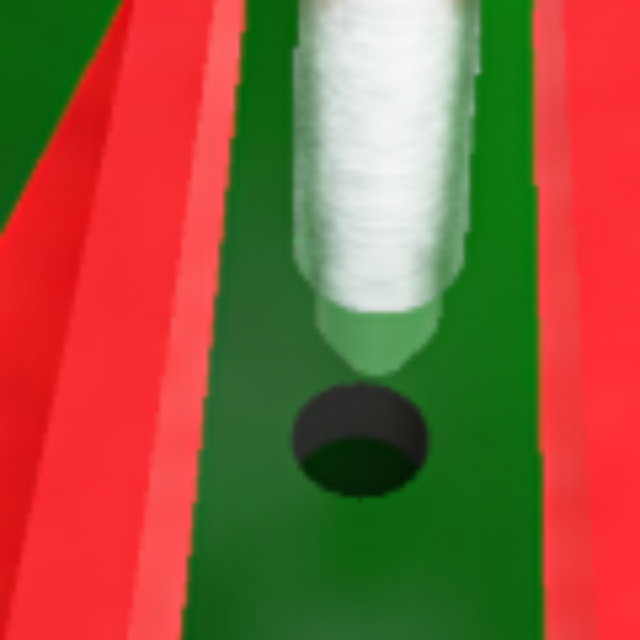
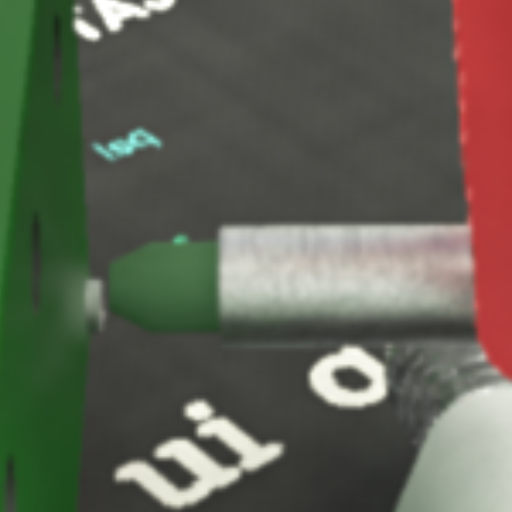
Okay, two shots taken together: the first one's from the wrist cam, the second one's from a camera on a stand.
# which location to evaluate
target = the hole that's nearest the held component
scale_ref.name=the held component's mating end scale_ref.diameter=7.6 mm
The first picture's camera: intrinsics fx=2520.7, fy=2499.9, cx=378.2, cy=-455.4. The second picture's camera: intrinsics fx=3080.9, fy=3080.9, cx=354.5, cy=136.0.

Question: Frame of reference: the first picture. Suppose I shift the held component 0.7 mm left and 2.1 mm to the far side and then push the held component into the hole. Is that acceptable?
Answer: Not yet. That move goes the wrong way. Shift the held component 0.7 mm left and 2.1 mm to the near side. Then guide it straight in.
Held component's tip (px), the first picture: (375, 347)
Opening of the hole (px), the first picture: (360, 438)
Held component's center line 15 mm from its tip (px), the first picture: (382, 179)
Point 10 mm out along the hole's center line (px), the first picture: (364, 333)
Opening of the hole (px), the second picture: (36, 263)
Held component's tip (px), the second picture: (110, 287)
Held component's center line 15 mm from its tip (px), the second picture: (289, 286)
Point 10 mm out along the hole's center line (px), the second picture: (156, 262)
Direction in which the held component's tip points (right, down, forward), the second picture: [-1.00, 0.01, -0.02]
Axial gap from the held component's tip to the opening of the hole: 6.1 mm
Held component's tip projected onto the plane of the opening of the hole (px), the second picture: (36, 288)
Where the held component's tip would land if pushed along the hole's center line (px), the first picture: (372, 411)
